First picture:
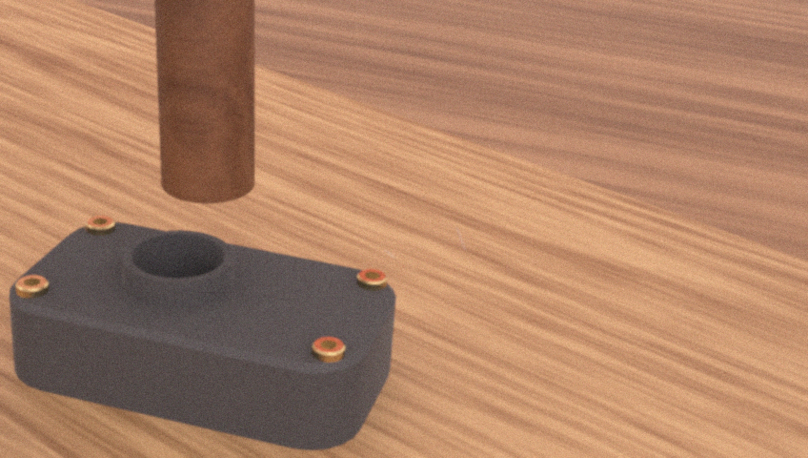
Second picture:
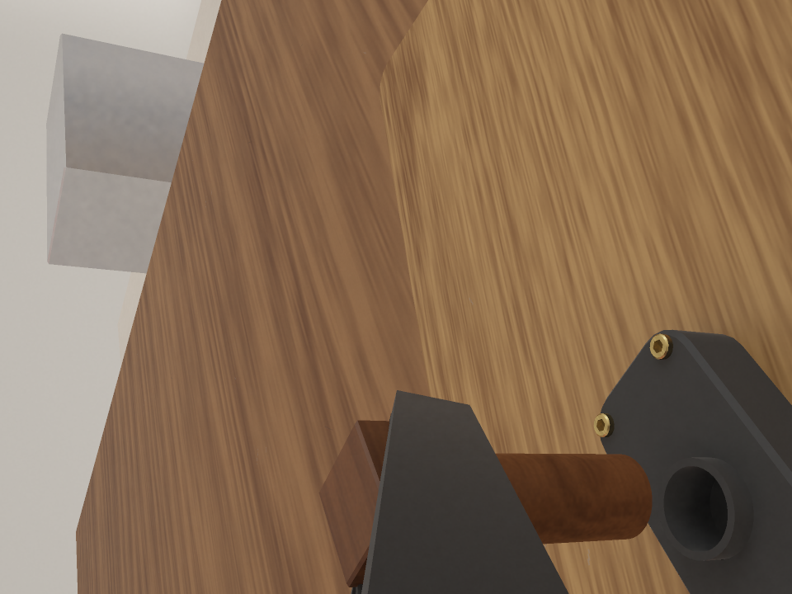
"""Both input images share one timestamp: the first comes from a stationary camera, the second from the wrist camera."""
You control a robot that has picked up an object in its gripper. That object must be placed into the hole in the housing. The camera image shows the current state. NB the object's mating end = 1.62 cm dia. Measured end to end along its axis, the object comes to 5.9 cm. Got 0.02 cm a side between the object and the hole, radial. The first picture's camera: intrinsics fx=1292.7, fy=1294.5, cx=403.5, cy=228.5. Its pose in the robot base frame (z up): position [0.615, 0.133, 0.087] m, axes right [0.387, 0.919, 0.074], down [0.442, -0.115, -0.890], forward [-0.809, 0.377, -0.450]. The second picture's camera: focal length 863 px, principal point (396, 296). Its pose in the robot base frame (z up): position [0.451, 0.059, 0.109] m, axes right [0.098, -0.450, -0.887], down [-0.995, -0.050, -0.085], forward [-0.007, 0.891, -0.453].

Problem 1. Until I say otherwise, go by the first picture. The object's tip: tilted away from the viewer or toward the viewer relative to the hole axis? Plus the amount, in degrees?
1 degree away
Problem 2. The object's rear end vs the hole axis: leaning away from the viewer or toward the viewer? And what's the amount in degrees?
1 degree toward
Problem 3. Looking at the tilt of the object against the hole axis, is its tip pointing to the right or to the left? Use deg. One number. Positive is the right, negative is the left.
1
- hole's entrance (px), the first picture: (178, 255)
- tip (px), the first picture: (208, 182)
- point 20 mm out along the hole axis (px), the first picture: (177, 153)
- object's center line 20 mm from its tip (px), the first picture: (206, 75)
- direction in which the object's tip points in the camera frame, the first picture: [-0.05, 0.88, 0.47]
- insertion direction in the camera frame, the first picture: [-0.07, 0.89, 0.45]
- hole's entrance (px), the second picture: (694, 508)
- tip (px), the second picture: (621, 496)
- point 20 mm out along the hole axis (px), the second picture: (616, 511)
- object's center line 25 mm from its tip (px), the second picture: (518, 498)
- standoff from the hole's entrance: 14.5 mm
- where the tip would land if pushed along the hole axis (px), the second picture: (676, 494)
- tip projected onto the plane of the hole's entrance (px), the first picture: (207, 255)
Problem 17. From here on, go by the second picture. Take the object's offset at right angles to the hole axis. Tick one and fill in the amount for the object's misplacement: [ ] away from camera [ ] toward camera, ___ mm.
Away from camera, 4.4 mm
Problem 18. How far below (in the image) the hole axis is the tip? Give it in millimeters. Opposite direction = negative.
-2.8
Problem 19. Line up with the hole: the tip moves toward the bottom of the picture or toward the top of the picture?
down
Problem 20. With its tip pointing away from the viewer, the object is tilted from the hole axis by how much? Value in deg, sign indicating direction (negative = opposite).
1
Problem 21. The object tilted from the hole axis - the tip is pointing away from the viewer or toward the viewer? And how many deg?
1 degree away
